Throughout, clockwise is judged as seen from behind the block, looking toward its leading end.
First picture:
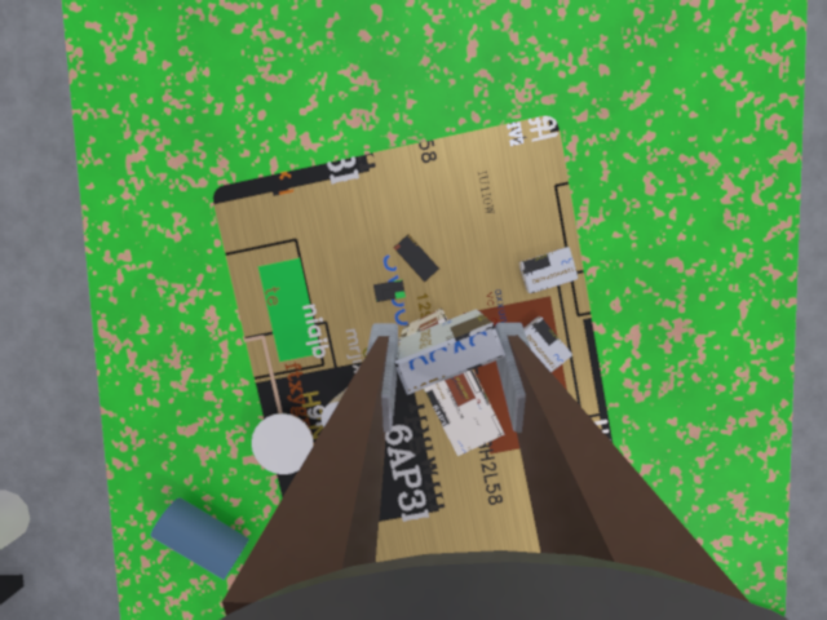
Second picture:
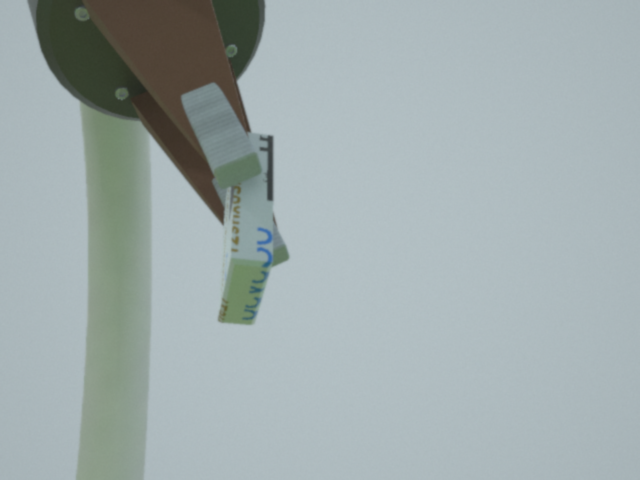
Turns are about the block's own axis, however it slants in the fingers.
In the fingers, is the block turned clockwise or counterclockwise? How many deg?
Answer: Counterclockwise, 21°
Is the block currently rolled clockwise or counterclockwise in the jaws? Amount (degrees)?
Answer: Counterclockwise, 21°
